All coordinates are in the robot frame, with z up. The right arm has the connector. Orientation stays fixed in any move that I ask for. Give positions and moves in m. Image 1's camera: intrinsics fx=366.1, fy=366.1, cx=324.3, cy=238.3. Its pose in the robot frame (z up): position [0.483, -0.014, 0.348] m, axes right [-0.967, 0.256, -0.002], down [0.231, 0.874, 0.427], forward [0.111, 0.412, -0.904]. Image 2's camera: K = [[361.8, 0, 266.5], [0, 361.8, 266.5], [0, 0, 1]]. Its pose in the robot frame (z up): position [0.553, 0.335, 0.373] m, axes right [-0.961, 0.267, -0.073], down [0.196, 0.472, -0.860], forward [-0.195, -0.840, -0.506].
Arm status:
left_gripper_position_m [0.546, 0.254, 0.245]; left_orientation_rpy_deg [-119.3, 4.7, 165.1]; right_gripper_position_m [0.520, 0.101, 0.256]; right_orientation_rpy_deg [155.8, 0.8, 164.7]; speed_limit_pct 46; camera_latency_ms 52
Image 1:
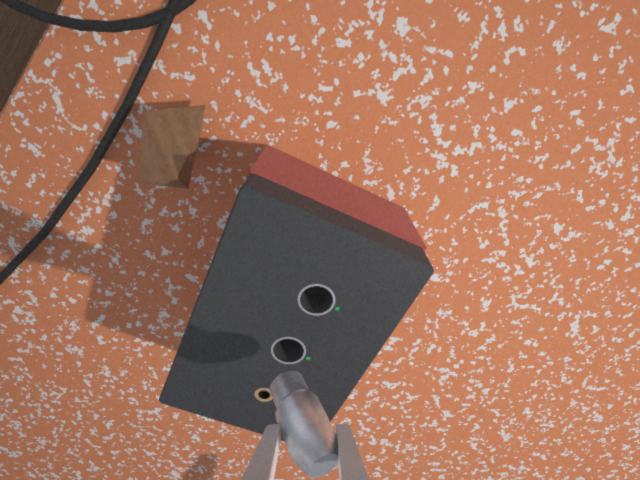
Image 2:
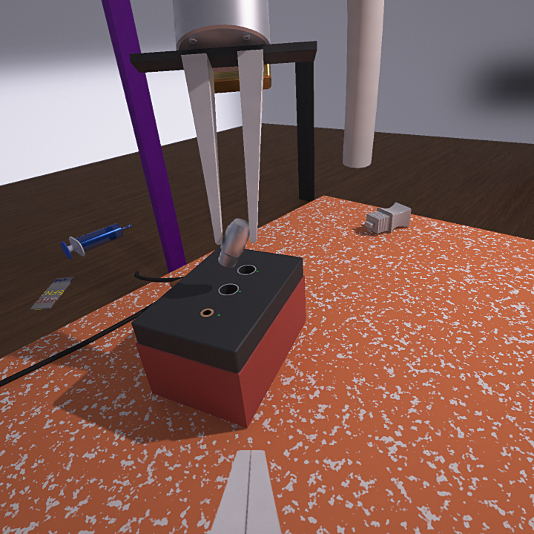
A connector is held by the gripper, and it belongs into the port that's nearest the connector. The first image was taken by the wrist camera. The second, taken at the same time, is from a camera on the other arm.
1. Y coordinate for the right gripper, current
0.101
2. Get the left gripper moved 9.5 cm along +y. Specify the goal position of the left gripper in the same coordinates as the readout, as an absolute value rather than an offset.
[0.546, 0.349, 0.245]
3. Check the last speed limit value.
46%
